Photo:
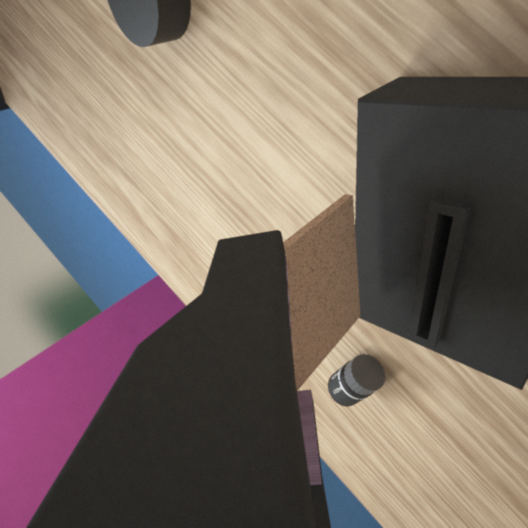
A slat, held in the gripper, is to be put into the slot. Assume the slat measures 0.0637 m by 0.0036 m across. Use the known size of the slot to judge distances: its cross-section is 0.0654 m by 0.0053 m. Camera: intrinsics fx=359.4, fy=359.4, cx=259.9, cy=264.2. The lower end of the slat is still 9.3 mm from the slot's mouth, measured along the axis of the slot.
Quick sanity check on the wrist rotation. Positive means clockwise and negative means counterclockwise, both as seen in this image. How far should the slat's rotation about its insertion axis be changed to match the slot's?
5°
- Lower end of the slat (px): (353, 261)
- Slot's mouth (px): (432, 284)
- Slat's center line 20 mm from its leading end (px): (328, 286)
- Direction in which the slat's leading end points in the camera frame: [0.66, -0.52, 0.55]
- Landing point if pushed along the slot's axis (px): (364, 250)
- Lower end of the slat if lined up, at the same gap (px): (423, 297)
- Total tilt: 0°
